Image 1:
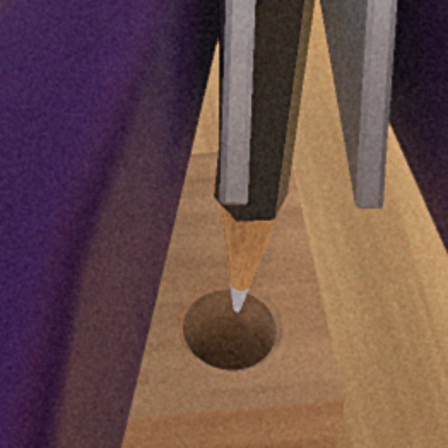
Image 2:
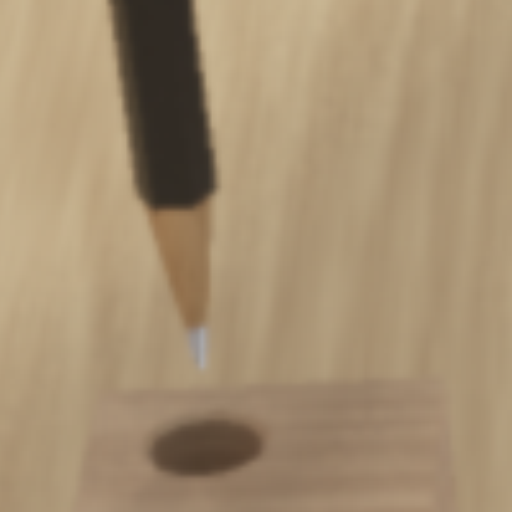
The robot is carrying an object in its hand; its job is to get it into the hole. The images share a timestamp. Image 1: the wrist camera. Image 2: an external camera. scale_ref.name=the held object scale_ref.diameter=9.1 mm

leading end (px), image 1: (237, 308)
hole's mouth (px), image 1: (230, 325)
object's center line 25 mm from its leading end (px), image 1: (253, 176)
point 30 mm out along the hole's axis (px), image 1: (242, 175)
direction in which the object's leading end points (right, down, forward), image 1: [-0.05, 0.82, 0.57]
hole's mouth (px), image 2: (205, 442)
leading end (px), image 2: (201, 366)
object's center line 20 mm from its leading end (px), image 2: (179, 205)
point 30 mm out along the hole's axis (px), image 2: (180, 198)
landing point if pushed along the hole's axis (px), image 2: (207, 428)
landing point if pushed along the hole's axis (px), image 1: (233, 344)

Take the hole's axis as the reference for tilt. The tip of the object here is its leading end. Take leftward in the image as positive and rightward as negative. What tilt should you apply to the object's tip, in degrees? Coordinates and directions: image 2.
2°

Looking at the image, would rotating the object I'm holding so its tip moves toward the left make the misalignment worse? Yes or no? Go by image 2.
No

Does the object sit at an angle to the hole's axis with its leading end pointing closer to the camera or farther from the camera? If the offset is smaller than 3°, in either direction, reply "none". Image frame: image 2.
none

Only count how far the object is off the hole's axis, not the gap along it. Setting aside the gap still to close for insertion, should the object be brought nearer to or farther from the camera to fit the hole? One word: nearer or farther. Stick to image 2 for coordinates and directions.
nearer

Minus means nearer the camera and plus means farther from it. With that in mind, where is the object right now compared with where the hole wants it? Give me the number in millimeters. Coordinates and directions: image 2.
+3.0 mm
